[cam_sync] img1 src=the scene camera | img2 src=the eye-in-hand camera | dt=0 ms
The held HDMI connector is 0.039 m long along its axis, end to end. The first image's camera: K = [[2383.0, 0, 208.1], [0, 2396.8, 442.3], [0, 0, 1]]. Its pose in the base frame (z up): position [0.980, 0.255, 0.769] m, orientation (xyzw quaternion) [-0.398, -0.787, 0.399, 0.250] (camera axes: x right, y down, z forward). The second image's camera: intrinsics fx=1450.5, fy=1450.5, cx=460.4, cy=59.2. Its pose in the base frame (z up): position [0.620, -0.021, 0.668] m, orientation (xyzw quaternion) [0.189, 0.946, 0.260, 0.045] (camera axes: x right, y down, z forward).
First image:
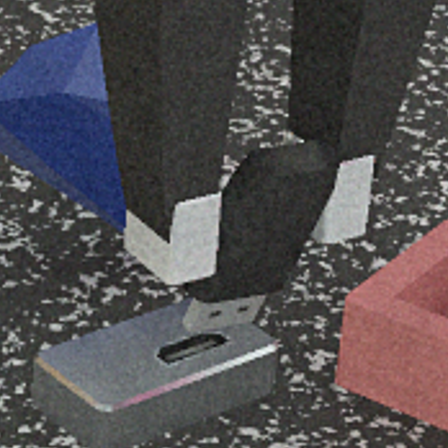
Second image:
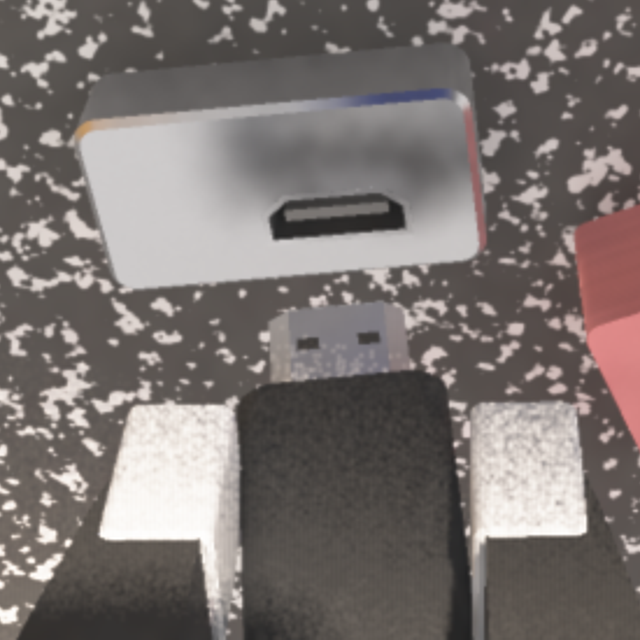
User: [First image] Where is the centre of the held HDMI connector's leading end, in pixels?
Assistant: [214, 318]

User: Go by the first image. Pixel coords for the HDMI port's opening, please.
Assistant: [190, 346]

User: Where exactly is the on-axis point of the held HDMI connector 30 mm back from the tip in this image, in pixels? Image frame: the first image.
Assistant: [275, 197]

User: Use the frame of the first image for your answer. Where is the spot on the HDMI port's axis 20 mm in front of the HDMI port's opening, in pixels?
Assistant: [198, 250]

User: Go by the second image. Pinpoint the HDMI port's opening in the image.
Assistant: [336, 215]

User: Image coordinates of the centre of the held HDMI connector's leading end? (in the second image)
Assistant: [336, 315]

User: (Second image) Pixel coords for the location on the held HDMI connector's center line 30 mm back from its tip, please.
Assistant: [358, 602]

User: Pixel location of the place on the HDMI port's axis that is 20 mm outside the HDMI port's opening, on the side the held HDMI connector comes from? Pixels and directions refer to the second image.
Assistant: [323, 341]

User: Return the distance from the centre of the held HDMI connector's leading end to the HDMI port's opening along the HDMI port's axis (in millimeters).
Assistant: 9.1 mm

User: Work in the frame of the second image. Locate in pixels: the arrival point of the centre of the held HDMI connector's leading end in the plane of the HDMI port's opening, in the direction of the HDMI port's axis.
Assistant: [341, 260]

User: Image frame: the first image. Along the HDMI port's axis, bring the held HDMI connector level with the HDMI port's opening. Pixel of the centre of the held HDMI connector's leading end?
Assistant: [210, 362]

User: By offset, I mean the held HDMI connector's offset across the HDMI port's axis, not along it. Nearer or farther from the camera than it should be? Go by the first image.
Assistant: nearer

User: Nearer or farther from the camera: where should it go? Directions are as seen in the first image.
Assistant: farther

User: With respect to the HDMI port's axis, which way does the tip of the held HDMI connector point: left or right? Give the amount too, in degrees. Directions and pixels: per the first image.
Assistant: left, 16°

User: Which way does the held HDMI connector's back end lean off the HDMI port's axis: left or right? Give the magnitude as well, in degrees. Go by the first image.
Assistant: right, 16°

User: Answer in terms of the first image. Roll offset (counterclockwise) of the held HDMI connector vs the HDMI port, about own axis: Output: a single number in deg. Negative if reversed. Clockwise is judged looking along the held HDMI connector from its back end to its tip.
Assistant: -6

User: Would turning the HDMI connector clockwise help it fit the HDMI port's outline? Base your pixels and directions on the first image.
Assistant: No.

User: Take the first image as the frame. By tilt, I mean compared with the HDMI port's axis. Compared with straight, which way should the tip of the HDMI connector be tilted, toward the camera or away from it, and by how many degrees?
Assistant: Toward the camera, 12°

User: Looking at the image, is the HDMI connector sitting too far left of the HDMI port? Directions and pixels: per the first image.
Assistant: No
